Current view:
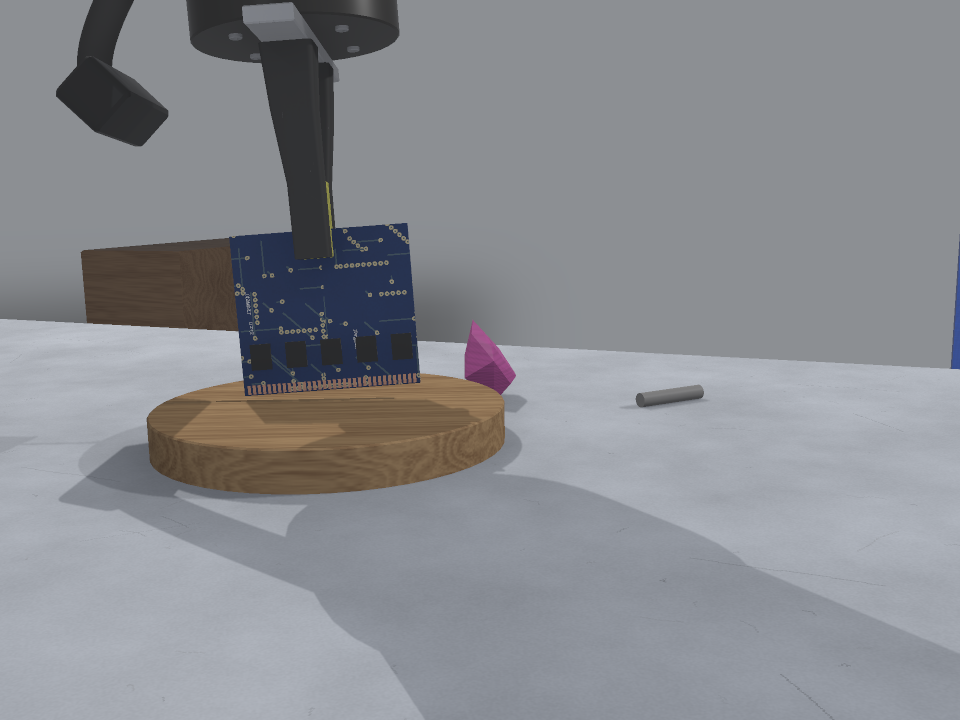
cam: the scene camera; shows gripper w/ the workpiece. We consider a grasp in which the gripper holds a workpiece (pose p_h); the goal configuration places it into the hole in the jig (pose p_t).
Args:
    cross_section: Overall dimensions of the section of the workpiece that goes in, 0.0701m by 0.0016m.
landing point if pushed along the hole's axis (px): [333, 399]
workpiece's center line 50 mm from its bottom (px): [321, 263]
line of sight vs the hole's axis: 78.0 degrees
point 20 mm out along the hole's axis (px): [302, 350]
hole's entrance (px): [305, 399]
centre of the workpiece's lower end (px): [333, 389]
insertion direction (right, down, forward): [0.02, 0.98, 0.17]
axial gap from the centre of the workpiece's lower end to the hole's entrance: 4 mm

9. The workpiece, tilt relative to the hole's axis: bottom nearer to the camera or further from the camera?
nearer

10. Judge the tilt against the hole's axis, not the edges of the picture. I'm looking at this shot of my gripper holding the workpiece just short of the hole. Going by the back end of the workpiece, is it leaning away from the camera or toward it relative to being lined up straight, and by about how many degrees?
Away from the camera, 5.1°
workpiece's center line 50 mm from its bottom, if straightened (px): [327, 263]
